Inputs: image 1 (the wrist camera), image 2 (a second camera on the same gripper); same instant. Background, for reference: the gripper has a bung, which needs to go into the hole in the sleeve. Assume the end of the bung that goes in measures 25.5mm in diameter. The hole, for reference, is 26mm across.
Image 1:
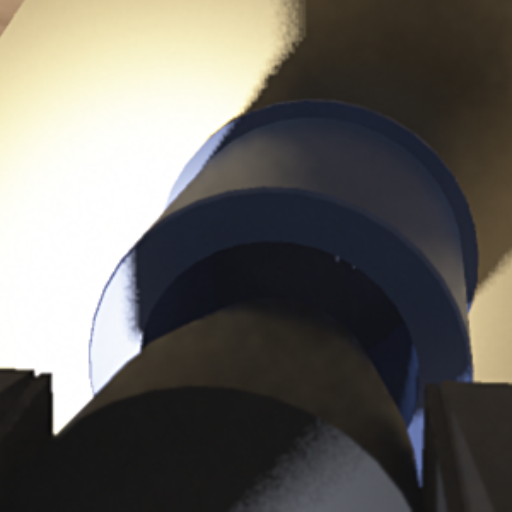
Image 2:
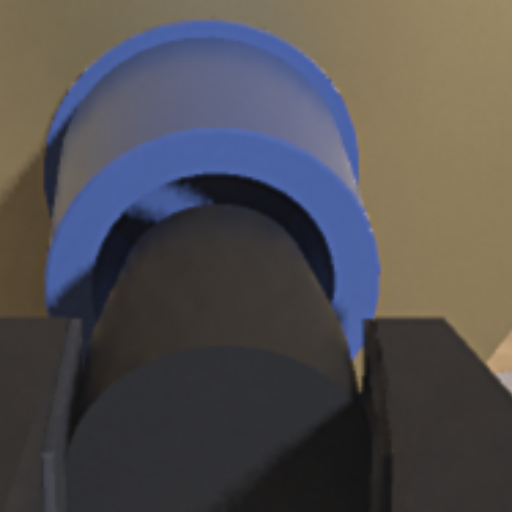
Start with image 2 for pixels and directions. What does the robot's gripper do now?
Tilt the bung's rear end 2.1° right and 5.7° to the near side, pivoting on its leading end. Shift the bung 1 mm to the far side. Then guide it straight in.
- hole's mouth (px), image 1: (277, 376)
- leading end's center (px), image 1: (272, 404)
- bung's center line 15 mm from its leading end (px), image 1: (245, 486)
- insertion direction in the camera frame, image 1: [0.08, -0.19, 0.98]
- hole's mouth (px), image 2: (213, 286)
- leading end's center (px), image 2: (215, 285)
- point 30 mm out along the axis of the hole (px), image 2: (229, 448)
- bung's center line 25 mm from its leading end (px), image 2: (220, 443)
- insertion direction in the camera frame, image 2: [-0.07, -0.21, 0.98]
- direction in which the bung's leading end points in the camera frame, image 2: [-0.05, -0.30, 0.95]
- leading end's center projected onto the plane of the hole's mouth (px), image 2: (213, 274)
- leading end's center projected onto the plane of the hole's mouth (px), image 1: (276, 390)
